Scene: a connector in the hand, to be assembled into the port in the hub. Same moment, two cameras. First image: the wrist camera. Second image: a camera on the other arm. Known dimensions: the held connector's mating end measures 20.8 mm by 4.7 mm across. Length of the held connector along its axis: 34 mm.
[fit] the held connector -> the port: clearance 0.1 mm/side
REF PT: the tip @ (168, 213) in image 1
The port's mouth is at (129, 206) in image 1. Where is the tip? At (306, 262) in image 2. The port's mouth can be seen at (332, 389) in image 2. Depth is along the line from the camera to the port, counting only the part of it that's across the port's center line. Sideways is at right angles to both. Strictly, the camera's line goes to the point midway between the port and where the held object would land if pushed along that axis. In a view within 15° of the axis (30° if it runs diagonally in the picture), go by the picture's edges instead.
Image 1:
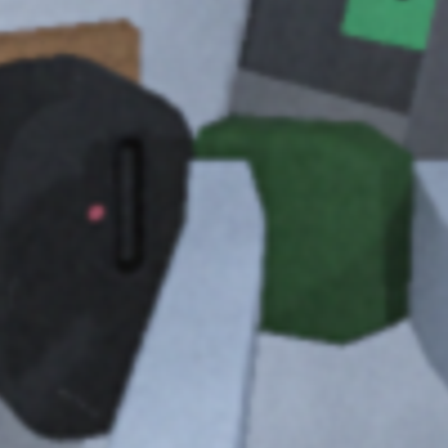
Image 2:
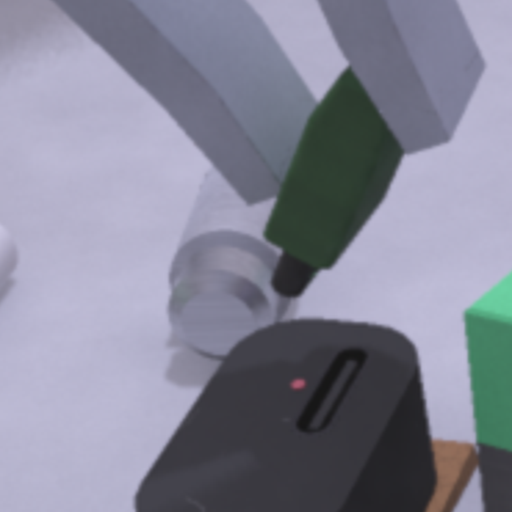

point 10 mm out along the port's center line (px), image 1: (159, 228)
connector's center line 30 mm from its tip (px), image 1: (371, 236)
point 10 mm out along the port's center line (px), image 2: (321, 333)
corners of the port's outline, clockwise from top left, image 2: (340, 347), (372, 350), (323, 434), (290, 430)
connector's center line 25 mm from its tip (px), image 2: (365, 120)
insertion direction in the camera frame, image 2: [0.06, 0.75, 0.65]
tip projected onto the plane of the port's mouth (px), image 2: (326, 367)
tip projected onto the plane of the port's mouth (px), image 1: (110, 174)
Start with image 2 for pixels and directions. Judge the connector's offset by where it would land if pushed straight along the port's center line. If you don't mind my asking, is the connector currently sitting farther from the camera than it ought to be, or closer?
farther
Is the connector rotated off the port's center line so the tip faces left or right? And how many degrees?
left, 27°
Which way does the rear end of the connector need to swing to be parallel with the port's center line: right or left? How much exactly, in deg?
left, 27°
